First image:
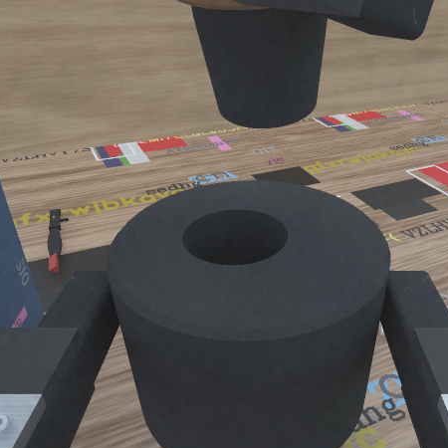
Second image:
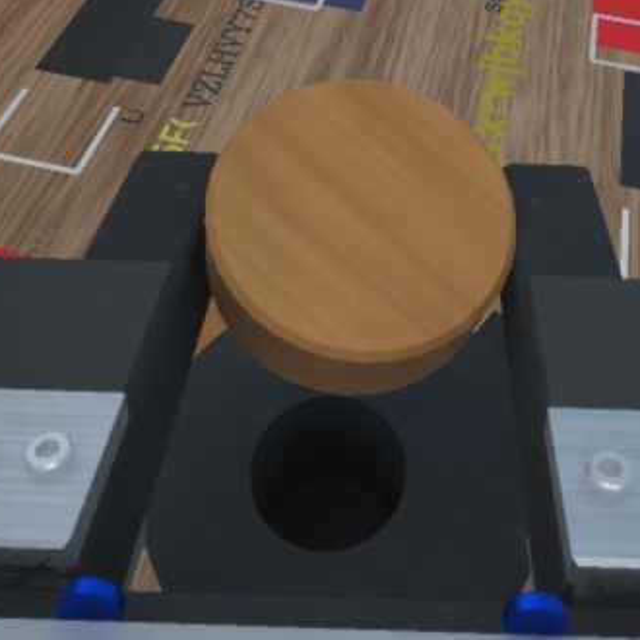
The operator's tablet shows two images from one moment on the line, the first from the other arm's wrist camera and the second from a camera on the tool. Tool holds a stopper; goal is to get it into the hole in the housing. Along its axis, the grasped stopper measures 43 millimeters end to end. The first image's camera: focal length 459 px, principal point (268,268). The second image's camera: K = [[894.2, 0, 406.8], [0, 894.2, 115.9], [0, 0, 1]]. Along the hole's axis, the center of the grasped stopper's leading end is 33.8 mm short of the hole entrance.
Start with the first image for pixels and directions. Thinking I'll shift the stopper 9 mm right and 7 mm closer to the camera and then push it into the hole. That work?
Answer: No. That move goes the wrong way. Tilt the stopper's rear end 4 degrees right and 12 degrees farther from the camera, pivoting on its leading end. Shift the stopper 9 mm left and 7 mm closer to the camera. Then push it straight in.
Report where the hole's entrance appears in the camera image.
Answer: (235,234)
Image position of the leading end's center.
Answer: (267,102)
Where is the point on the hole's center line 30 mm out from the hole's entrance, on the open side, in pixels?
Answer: (230,127)
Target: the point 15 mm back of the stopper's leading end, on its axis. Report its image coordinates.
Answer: (262,39)
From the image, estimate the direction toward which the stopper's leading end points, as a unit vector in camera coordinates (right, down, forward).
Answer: [0.06, 0.67, 0.74]
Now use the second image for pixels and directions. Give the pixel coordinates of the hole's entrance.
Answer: (328,469)
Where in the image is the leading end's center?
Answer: (331,321)
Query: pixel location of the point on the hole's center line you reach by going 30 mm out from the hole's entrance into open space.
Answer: (327,395)
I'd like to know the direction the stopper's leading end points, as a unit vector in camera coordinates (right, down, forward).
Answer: [-0.17, 0.54, 0.83]
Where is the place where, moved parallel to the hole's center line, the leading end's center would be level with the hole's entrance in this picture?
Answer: (331,410)
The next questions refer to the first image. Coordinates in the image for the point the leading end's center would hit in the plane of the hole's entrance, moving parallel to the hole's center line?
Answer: (267,221)
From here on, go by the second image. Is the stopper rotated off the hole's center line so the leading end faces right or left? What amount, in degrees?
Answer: 6 degrees left
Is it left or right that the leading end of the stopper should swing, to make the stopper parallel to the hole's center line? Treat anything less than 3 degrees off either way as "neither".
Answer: right
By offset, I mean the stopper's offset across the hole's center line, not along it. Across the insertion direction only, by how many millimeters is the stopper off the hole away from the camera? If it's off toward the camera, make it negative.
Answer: +11 mm
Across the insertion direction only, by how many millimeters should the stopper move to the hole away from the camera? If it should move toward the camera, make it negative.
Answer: -11 mm
